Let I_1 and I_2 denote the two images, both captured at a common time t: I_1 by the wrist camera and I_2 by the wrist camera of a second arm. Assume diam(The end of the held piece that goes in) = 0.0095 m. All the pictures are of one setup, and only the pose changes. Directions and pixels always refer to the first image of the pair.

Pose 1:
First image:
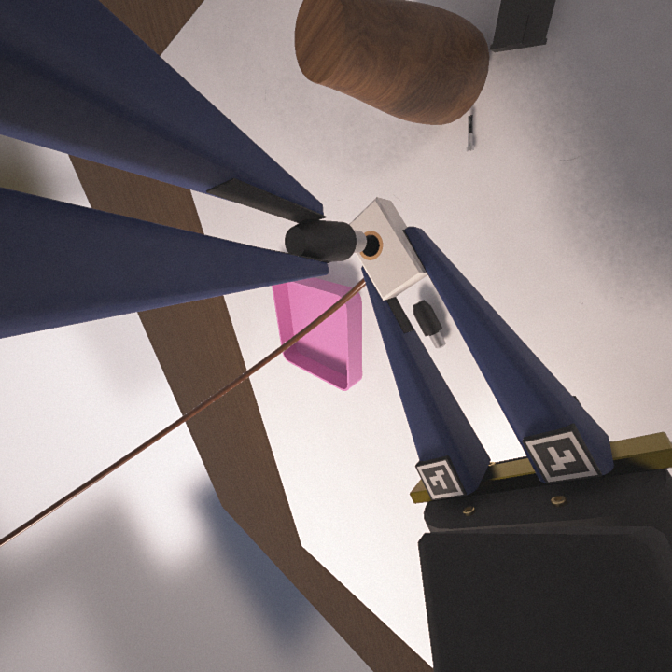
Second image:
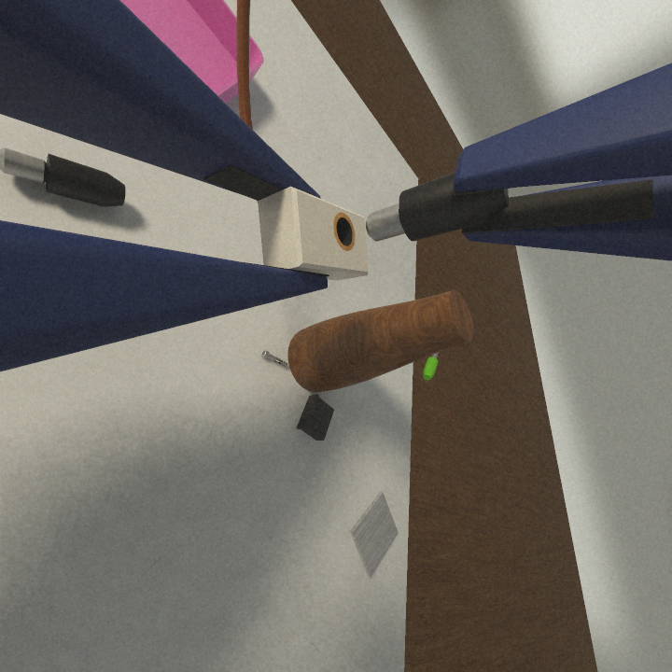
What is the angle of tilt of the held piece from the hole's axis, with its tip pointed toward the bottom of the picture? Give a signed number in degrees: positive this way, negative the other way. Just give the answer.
-1
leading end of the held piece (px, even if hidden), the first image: [359, 241]

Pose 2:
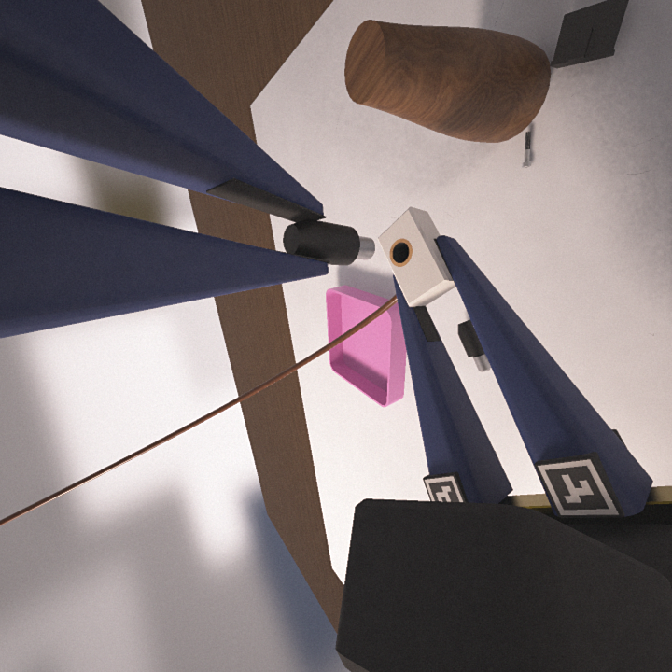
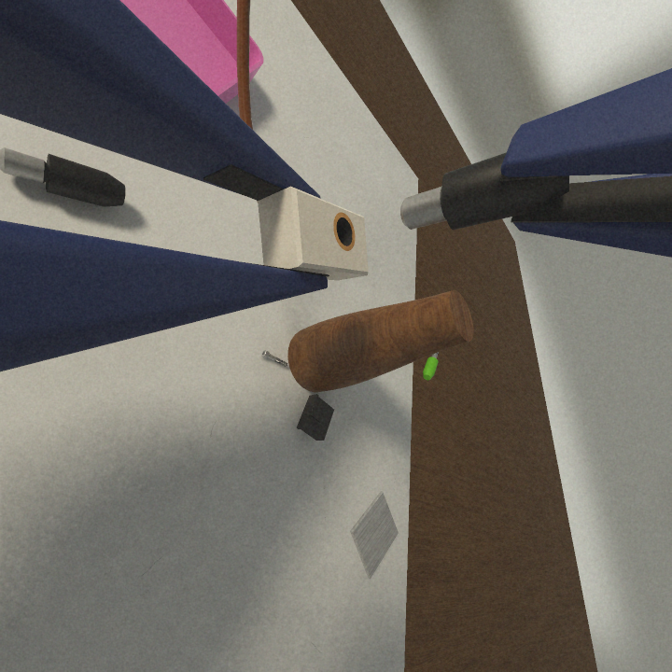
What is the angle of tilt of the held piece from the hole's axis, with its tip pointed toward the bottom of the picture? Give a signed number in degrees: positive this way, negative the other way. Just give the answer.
0
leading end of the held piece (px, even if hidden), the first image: [369, 249]

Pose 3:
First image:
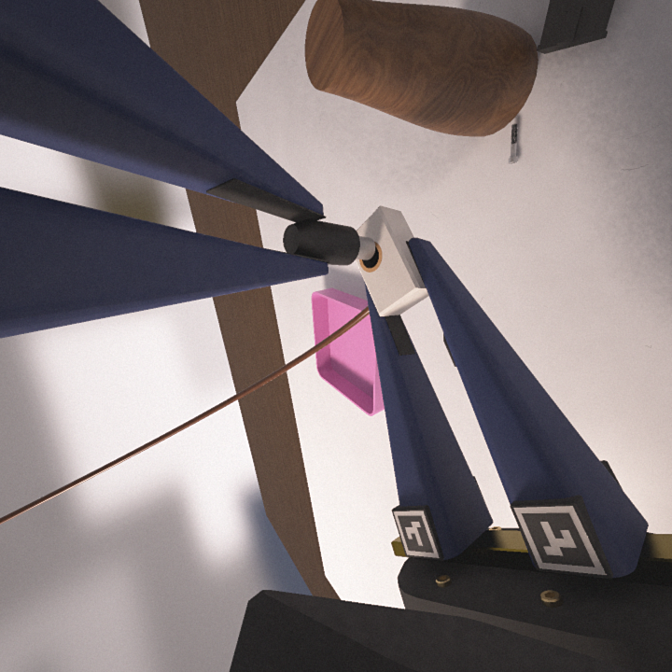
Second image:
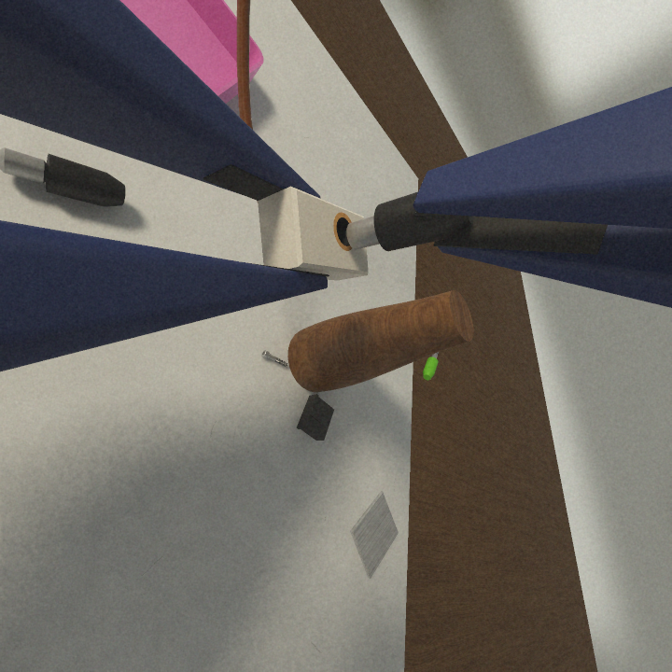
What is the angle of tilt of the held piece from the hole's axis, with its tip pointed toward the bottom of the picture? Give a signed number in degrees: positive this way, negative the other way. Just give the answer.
0
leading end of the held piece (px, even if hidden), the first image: [369, 249]

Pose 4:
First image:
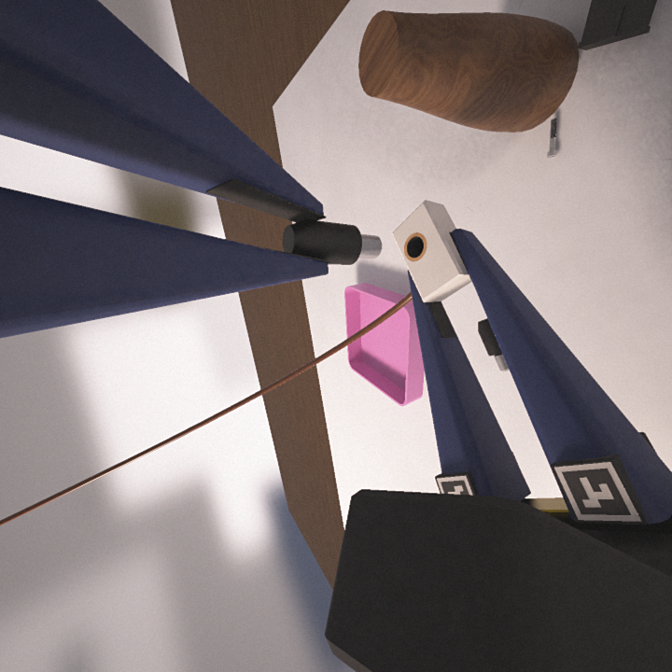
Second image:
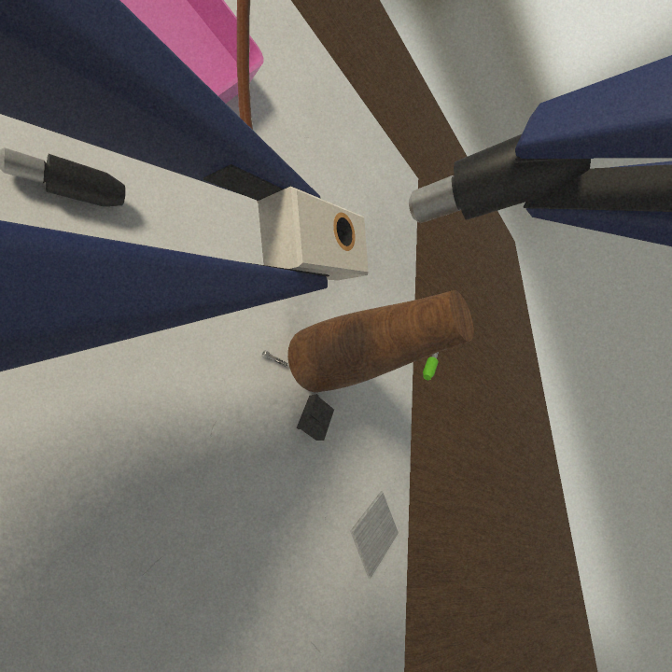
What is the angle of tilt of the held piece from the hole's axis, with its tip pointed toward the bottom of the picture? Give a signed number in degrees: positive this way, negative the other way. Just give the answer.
-1
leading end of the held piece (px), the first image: [377, 247]
